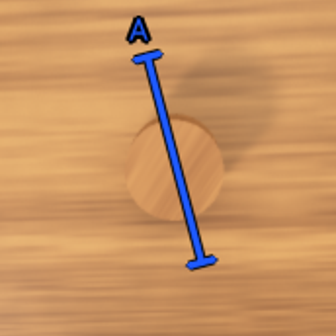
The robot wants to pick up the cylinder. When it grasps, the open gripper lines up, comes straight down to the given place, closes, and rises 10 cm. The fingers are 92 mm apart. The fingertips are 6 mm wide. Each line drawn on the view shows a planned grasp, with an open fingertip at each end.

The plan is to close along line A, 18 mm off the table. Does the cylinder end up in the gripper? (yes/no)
yes
